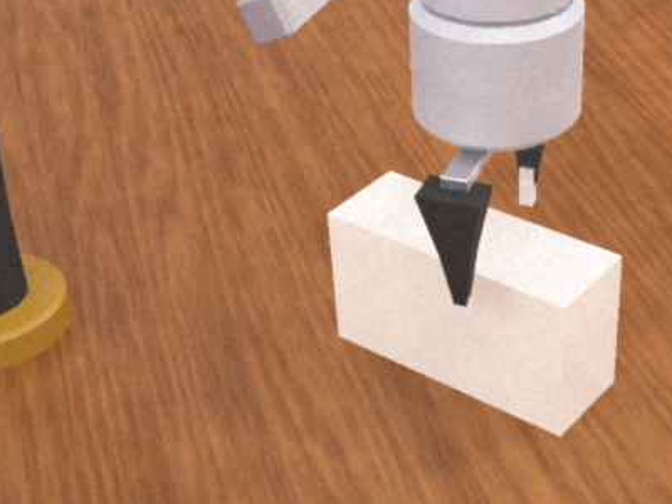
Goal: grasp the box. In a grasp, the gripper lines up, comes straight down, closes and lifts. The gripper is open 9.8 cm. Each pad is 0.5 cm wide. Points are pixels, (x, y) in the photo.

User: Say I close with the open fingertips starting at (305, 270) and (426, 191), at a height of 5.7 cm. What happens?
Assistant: It's held firmly, and lifts cleanly.
